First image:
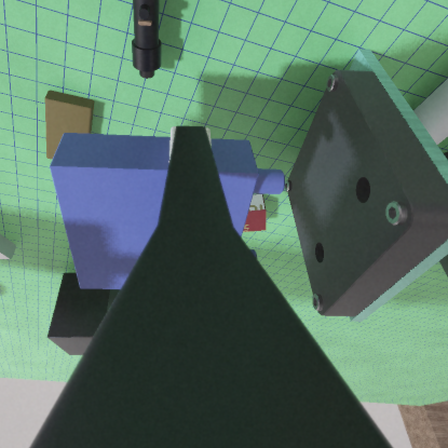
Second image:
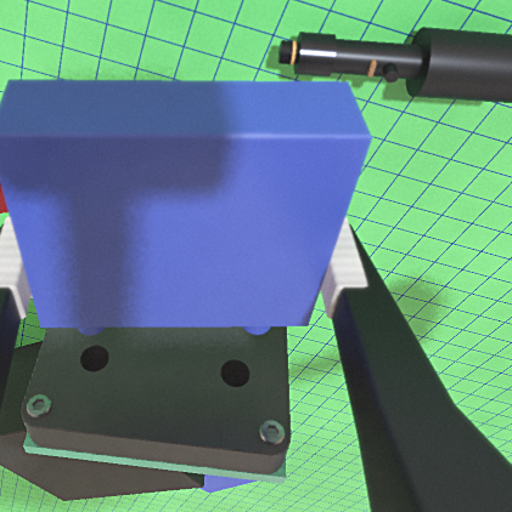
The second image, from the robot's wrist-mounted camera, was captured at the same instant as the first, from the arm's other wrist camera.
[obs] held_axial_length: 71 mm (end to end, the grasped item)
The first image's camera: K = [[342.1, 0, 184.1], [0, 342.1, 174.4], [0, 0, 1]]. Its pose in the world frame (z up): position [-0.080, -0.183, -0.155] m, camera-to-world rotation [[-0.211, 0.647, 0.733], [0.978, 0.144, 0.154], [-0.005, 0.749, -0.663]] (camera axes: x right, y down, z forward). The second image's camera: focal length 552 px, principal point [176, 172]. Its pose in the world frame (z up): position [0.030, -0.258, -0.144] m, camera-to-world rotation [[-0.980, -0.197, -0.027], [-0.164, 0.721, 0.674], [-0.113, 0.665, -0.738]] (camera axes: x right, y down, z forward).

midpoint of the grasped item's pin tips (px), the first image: [266, 225]
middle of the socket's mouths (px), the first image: [338, 225]
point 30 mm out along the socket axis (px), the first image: [261, 222]
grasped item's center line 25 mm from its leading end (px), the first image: [199, 223]
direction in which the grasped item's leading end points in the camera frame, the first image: [1.00, 0.03, 0.06]
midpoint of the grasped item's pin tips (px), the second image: [174, 322]
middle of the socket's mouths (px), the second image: [164, 365]
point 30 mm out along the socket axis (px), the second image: [162, 308]
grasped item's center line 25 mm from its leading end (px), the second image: [175, 264]
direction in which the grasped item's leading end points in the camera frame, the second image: [-0.02, 0.73, 0.69]
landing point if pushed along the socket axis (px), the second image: [174, 377]
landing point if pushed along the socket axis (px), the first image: [344, 227]
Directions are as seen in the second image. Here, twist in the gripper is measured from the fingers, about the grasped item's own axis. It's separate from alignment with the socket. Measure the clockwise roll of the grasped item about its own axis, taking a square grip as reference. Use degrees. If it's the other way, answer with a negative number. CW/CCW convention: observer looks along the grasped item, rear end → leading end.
-1
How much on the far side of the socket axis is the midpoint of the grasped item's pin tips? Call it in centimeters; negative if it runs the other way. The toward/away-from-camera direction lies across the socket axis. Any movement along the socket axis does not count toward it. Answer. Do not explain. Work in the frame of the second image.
-0.38
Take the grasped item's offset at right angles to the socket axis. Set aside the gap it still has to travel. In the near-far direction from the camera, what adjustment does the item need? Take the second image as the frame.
Move it farther from the camera.
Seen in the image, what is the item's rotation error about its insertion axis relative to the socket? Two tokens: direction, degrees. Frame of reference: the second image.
anticlockwise 7
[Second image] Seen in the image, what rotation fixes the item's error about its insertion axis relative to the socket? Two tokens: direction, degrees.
clockwise 7
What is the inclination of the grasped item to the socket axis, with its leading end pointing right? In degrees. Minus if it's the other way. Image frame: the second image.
-1
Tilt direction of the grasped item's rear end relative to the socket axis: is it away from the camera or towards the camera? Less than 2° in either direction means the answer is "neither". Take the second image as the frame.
neither
